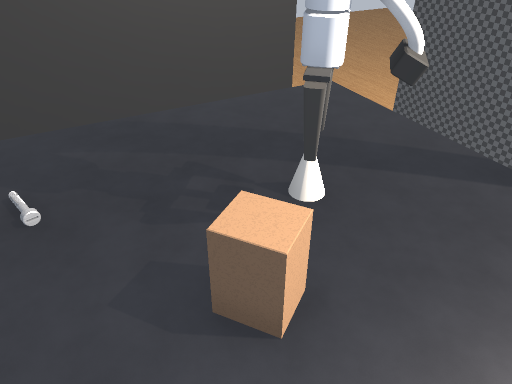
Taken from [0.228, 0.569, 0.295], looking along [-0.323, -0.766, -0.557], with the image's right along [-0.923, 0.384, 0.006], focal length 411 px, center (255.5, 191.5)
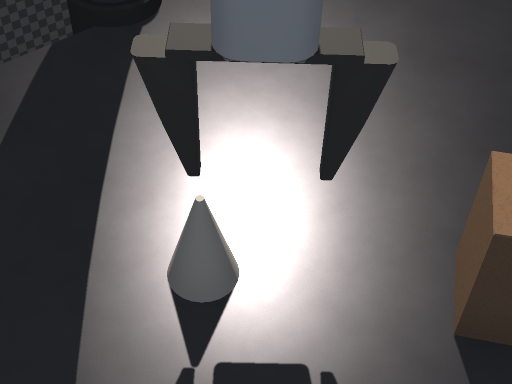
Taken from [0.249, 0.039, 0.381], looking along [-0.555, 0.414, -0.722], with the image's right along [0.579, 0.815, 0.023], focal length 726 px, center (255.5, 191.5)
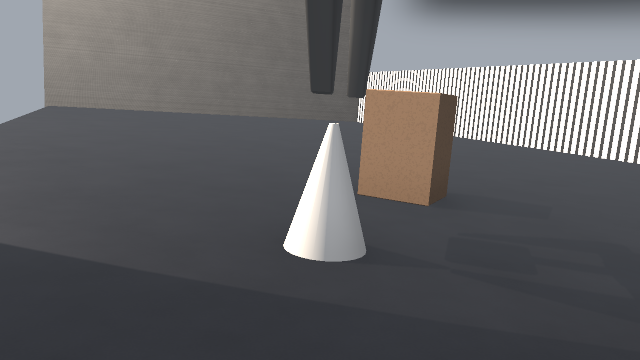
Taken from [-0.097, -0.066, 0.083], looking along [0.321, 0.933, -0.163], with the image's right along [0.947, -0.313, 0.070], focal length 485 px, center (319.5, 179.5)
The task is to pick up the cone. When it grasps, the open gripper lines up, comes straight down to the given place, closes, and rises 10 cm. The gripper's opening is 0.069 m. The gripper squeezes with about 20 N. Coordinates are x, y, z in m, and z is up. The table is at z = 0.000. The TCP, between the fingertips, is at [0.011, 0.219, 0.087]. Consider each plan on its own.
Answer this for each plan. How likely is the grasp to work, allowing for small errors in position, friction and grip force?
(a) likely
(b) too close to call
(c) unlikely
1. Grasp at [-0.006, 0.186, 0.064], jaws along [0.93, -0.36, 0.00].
a
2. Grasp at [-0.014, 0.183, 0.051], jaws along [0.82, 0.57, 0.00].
b
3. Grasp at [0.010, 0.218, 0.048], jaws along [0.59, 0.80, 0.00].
c
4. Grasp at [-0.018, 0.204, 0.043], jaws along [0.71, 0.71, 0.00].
c
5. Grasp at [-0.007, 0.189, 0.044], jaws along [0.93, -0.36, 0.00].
a
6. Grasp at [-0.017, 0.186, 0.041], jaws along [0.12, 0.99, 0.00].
c
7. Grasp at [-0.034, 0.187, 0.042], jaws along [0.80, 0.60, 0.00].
c
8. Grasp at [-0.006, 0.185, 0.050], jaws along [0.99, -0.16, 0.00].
a
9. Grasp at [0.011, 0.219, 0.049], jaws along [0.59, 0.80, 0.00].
c
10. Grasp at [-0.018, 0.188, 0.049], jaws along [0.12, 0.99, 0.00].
c
